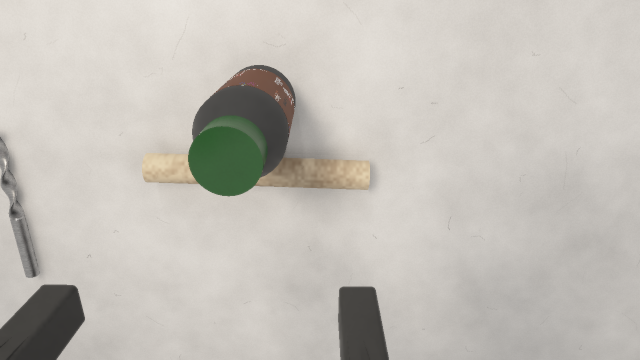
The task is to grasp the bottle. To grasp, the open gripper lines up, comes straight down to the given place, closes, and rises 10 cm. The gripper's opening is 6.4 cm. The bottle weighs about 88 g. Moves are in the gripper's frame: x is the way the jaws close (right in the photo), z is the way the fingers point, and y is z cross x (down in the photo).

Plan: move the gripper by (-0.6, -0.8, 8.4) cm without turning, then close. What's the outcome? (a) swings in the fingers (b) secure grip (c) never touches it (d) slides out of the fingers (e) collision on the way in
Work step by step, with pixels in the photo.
Open fingertips: (165, 157) and (317, 158)
Their height above the table: 8.5 cm
Way in: clear.
The fingers overlap it by 2.0 cm from their tips.
Width at the pads: 2.9 cm
Once gripped, the pads press on it about 15° from head-on.
Weight: about 88 g
Center of mass: (249, 121), 0.5 cm horizontally from the middle of where it's gripped
The pads can hold that.
Answer: b
